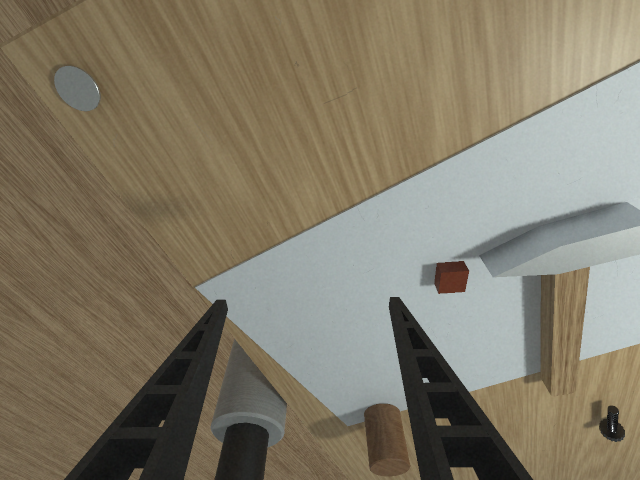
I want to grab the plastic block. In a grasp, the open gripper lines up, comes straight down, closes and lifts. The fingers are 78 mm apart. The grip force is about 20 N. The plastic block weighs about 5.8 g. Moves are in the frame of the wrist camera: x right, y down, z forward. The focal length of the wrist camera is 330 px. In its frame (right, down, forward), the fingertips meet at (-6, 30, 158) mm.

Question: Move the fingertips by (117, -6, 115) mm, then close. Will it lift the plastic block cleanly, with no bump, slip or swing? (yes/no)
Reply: yes

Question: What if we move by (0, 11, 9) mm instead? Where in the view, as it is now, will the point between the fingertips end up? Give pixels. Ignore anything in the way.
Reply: (308, 321)

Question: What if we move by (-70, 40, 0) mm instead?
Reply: (161, 386)

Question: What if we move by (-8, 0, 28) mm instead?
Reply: (294, 293)

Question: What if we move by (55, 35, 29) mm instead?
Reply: (407, 356)

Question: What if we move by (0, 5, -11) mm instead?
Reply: (306, 319)

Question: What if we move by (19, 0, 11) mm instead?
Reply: (344, 299)

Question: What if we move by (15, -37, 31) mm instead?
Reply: (335, 228)

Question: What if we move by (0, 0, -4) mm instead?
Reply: (307, 304)
